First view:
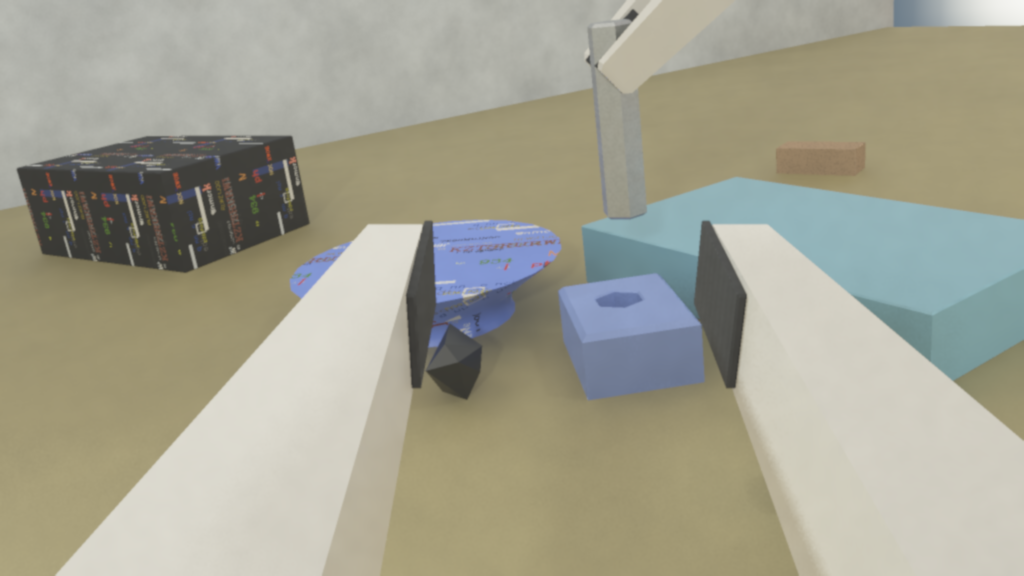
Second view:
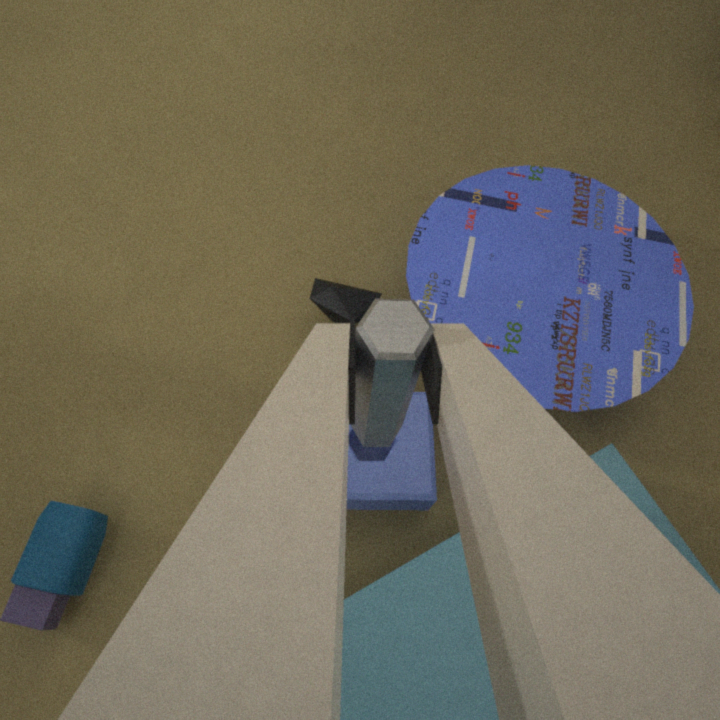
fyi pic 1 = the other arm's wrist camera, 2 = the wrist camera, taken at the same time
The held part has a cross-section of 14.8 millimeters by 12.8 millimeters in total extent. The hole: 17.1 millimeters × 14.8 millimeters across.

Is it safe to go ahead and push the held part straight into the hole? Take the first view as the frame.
Not yet. Move the held part 4 mm to the left and 1 mm nearer to the camera. Then push it straight in.
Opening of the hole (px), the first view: [619, 298]
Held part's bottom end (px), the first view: [625, 214]
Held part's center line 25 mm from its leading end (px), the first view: [619, 139]
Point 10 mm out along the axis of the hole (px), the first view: [616, 270]
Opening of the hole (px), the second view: [371, 438]
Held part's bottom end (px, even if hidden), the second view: [376, 426]
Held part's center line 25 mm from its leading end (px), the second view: [382, 395]
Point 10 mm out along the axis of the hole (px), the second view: [373, 430]
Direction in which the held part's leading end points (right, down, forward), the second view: [-0.03, 0.41, 0.91]
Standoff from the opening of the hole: 29 mm
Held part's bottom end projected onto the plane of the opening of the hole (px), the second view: [371, 452]
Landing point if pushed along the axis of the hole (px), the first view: [632, 296]
